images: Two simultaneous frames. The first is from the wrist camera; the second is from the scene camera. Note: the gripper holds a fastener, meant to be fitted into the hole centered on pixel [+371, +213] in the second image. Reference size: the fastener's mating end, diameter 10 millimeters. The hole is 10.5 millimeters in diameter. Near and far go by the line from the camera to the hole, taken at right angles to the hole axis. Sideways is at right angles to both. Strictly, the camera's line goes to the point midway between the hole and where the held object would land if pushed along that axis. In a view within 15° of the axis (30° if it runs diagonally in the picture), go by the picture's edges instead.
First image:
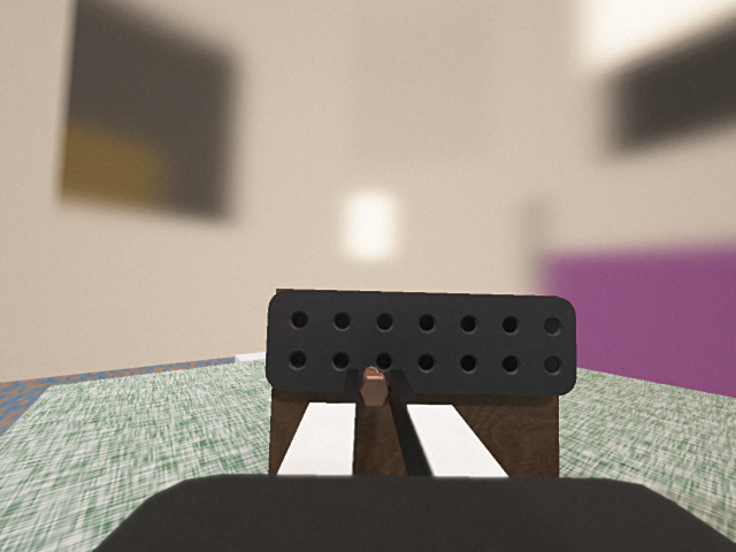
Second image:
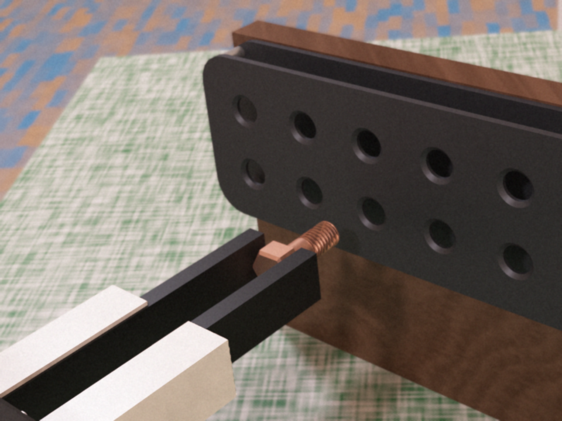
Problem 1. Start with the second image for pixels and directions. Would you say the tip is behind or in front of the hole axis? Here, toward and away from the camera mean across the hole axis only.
behind
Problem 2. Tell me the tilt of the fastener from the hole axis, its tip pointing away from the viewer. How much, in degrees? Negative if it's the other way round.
1
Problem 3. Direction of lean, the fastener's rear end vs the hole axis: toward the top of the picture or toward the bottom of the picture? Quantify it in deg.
down, 1°
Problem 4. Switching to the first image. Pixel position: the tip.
[371, 373]
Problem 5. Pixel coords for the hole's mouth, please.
[383, 362]
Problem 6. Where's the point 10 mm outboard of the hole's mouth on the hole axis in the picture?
[385, 366]
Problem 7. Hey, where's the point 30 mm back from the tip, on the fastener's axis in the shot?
[374, 390]
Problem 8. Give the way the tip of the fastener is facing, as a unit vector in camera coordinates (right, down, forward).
[-0.05, 0.05, 1.00]
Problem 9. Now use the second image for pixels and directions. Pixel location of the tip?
[329, 232]
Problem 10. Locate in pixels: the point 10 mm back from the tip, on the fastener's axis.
[311, 245]
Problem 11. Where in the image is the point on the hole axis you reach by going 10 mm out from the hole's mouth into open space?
[353, 225]
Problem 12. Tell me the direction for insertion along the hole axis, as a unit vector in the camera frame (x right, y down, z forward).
[0.67, -0.42, 0.61]
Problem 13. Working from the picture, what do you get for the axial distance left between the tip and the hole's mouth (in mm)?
13.1 mm
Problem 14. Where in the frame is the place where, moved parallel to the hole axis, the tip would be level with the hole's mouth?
[352, 217]
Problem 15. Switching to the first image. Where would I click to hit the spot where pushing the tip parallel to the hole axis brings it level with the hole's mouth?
[370, 368]
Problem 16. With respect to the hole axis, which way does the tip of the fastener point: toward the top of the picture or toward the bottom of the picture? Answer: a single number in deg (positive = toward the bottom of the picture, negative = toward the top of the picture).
0
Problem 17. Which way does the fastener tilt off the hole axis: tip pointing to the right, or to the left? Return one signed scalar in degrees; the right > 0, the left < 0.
-1
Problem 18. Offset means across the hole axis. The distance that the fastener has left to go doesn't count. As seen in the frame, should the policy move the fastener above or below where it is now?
Above
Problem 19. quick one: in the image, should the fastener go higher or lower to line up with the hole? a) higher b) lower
a
